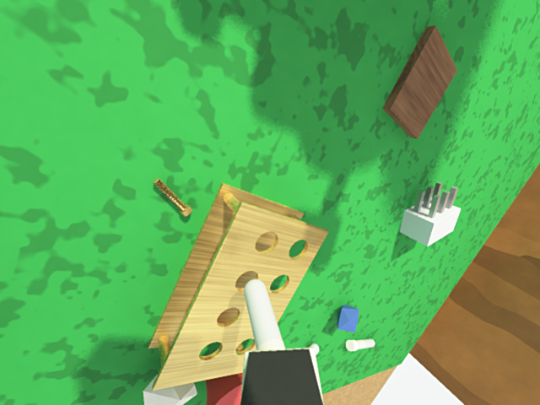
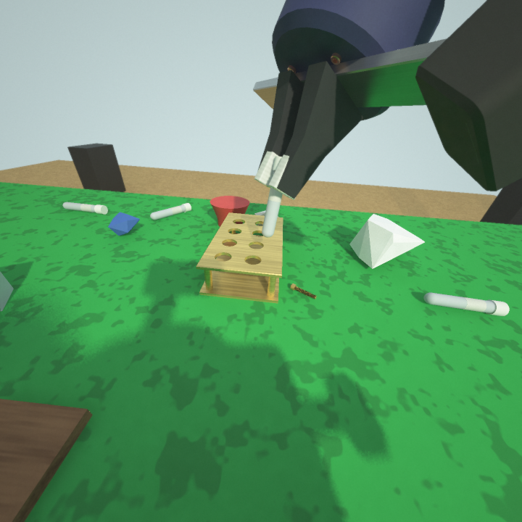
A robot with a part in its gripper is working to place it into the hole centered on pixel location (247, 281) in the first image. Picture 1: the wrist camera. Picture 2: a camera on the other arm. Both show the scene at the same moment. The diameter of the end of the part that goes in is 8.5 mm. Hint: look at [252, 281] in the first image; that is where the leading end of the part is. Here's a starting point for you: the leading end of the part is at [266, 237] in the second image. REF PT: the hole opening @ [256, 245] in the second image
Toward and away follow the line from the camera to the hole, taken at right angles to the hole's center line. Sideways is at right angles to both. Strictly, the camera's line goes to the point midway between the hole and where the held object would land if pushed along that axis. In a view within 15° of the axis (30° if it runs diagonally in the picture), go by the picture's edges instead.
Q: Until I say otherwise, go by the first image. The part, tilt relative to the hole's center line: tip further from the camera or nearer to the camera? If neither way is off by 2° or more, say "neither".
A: Nearer
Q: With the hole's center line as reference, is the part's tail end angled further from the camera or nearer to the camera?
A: Further
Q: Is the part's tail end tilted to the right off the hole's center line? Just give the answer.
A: No
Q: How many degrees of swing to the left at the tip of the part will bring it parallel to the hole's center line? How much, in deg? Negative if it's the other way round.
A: 15
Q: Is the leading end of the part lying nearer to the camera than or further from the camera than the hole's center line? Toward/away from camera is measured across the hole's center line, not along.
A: Nearer
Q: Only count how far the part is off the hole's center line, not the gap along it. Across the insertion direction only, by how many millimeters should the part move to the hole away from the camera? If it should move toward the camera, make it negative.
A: +11.2 mm
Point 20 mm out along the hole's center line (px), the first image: [268, 314]
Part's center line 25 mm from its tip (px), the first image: [270, 347]
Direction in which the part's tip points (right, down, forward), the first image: [-0.28, -0.57, 0.77]
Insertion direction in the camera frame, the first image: [-0.49, -0.40, 0.78]
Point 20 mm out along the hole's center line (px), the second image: [257, 220]
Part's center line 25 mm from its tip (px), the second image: [274, 200]
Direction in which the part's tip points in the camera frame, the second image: [-0.19, 0.92, 0.34]
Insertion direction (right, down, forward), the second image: [-0.06, 0.83, 0.56]
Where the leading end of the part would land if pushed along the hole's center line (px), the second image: [265, 251]
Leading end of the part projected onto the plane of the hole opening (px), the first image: [240, 264]
